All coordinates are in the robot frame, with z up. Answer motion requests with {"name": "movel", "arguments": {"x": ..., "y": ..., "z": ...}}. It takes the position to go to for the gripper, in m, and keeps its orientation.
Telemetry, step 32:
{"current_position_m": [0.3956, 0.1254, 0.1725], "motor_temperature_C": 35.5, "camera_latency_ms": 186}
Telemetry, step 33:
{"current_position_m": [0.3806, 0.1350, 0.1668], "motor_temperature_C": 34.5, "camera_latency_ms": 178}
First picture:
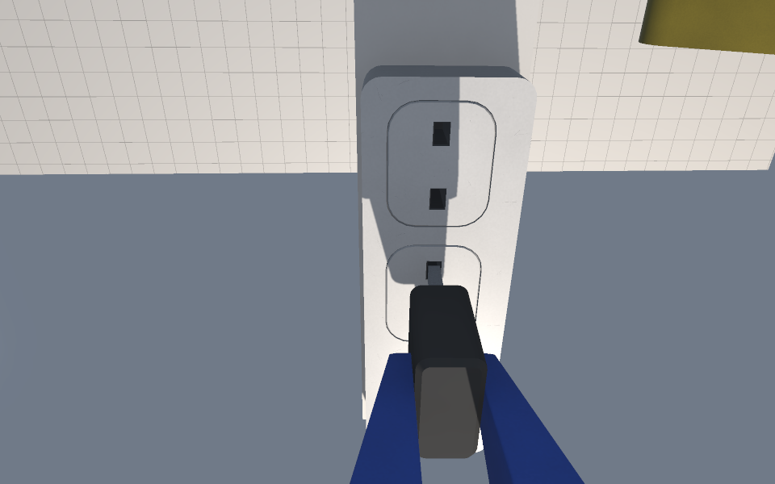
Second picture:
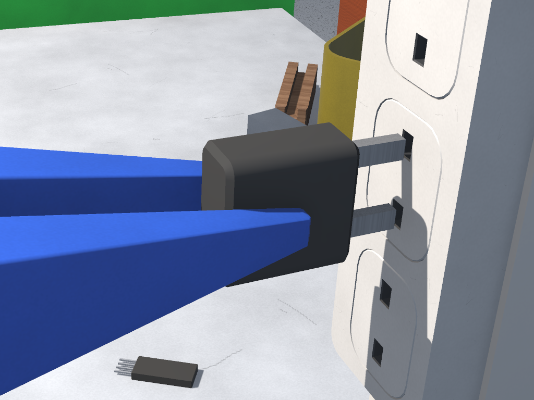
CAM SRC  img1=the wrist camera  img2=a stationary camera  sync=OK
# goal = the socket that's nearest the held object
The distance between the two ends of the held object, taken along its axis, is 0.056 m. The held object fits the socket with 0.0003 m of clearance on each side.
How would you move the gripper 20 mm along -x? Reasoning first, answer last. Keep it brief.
Now at [0.3806, 0.1350, 0.1668]
Move by [-0.0200, 0.0000, 0.0000]
x: 0.3806 - 0.0200 = 0.3606
y: 0.1350 + 0.0000 = 0.1350
z: 0.1668 + 0.0000 = 0.1668
Final answer: {"name": "movel", "arguments": {"x": 0.3606, "y": 0.1350, "z": 0.1668}}
